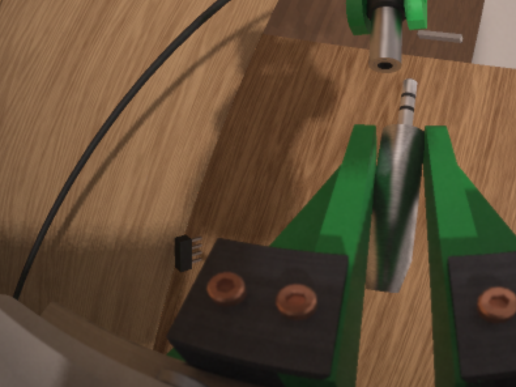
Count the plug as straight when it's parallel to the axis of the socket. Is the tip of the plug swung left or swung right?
It's swung right.
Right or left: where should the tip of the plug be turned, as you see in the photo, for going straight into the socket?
left
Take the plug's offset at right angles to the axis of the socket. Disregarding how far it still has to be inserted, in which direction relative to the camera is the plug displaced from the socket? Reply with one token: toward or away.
away
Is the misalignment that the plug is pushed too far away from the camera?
Yes
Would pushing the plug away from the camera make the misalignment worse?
Yes
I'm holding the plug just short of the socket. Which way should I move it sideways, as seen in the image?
Left.
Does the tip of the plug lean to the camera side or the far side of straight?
It leans to the far side, by 4°.
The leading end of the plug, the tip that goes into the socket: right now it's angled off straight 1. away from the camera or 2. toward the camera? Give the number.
1
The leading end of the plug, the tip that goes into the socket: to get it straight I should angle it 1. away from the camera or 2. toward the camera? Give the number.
2
